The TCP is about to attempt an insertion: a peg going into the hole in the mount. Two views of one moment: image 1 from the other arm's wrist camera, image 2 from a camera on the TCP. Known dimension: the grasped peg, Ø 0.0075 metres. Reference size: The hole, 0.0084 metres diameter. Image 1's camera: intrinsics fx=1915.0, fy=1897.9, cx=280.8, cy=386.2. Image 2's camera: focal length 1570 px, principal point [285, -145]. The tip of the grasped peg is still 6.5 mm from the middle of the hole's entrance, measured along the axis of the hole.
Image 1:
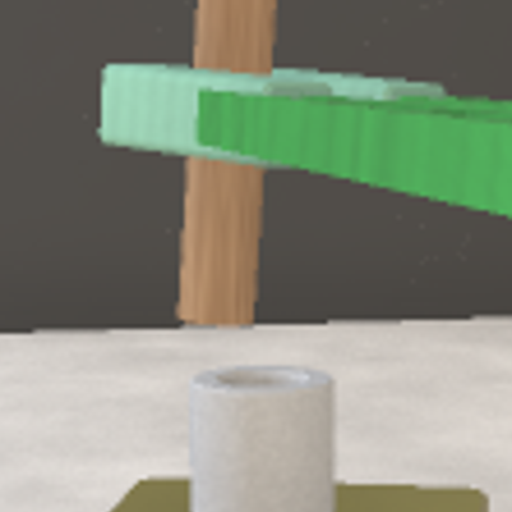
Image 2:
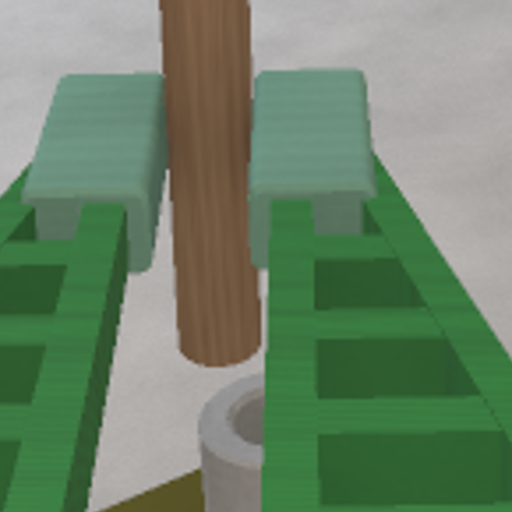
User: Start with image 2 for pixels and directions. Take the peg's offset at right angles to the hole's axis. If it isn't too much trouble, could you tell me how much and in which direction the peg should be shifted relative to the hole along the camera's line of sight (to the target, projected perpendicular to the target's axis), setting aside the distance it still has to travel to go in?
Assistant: 2.2 mm toward the camera
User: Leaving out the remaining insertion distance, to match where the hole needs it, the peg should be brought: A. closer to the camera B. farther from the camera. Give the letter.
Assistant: A
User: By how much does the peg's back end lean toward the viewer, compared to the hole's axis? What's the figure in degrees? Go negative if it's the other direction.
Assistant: 4
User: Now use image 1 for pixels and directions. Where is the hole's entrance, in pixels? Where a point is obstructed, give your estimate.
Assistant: [262, 378]
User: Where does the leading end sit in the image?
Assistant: [215, 319]
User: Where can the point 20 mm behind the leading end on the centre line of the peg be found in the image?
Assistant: [229, 119]
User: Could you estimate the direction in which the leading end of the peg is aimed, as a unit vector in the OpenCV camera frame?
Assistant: [-0.07, 0.98, 0.20]
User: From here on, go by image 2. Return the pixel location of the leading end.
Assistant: [220, 341]
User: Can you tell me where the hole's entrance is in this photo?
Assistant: [279, 414]
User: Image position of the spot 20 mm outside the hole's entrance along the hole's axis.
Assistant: [264, 211]
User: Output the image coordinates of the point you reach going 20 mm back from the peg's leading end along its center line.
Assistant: [210, 142]
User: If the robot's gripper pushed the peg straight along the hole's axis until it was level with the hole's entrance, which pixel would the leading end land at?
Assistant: [225, 405]
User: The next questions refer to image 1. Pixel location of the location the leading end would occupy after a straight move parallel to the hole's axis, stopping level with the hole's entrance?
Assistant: [216, 383]
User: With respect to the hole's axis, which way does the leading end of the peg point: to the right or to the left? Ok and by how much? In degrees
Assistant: 4° left
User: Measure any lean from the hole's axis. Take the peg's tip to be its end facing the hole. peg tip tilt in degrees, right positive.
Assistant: -4
